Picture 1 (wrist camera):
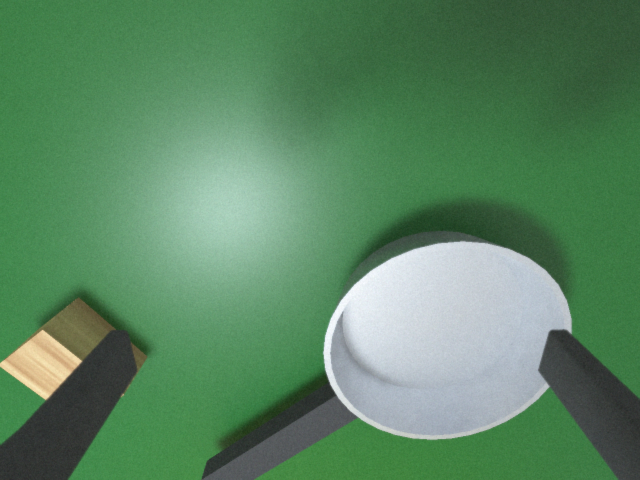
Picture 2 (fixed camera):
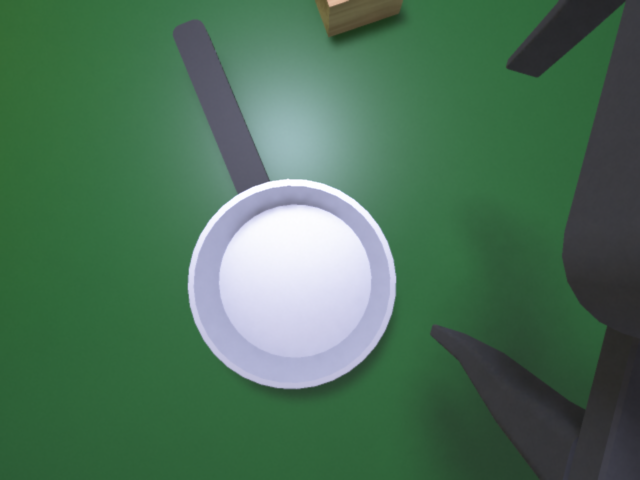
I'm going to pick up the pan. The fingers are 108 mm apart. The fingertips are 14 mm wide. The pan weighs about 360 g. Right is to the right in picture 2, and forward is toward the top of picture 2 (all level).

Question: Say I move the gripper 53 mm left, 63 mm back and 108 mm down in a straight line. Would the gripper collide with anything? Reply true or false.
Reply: true
